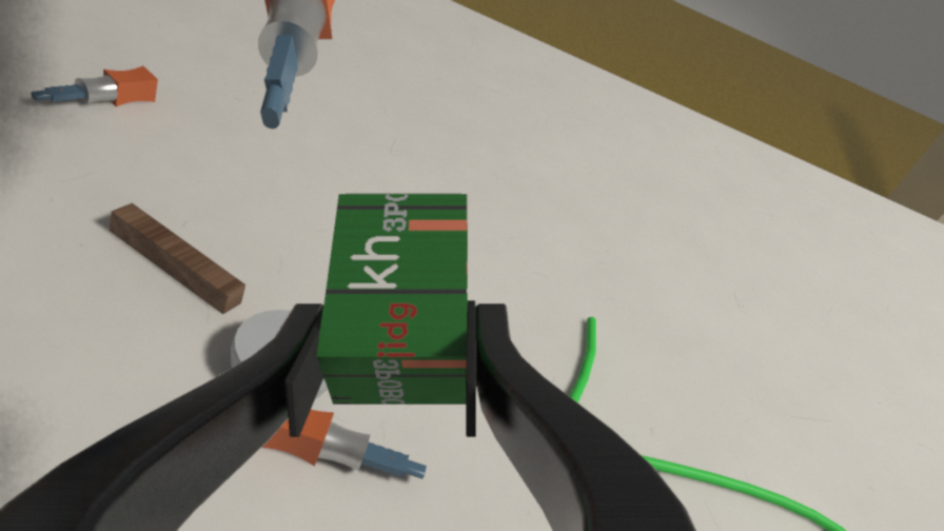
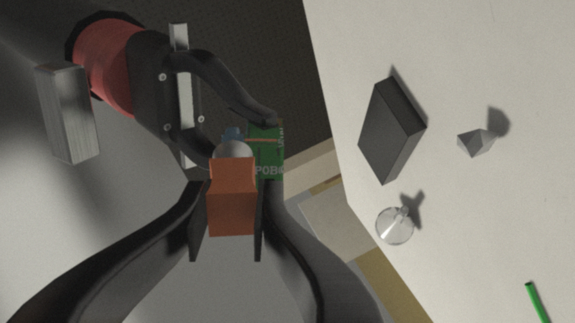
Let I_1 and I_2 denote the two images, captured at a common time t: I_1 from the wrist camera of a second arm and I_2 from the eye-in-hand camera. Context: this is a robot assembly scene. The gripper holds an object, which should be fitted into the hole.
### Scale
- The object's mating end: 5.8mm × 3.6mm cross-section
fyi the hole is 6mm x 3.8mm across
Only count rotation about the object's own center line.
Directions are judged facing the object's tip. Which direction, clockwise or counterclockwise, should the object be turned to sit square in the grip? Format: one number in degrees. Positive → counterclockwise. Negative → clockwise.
0

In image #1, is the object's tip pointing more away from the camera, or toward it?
Toward
